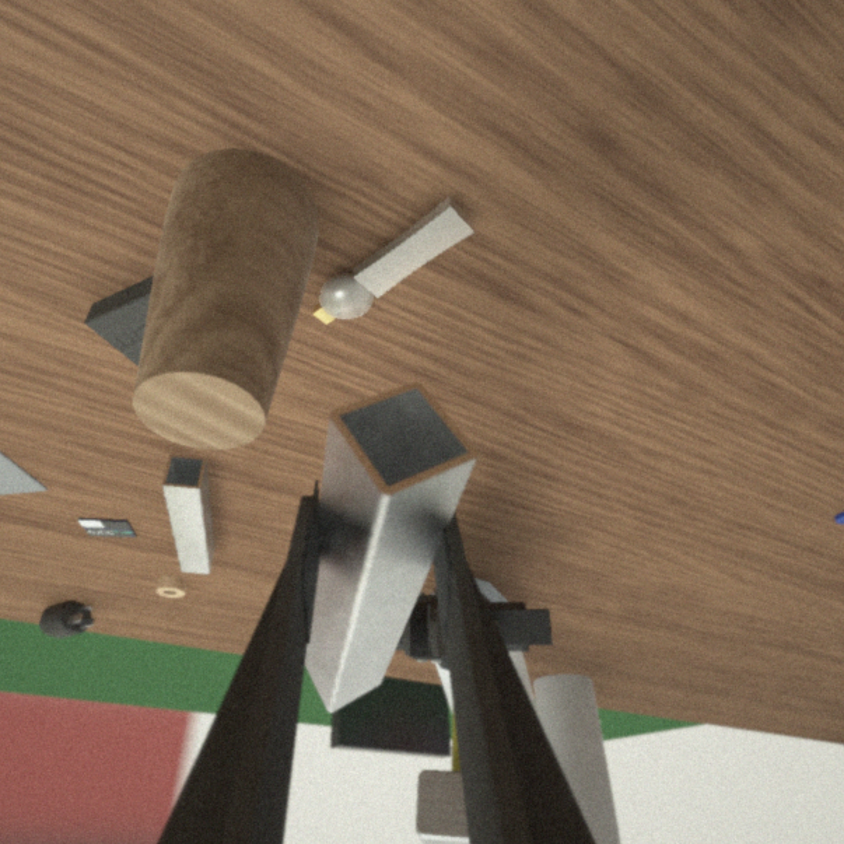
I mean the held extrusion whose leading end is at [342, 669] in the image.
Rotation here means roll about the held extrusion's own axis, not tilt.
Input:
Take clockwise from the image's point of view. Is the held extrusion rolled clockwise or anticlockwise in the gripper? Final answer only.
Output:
anticlockwise

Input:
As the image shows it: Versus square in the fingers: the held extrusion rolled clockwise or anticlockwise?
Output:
anticlockwise

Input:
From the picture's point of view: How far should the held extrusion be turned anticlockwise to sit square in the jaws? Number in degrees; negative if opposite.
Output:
-30.8
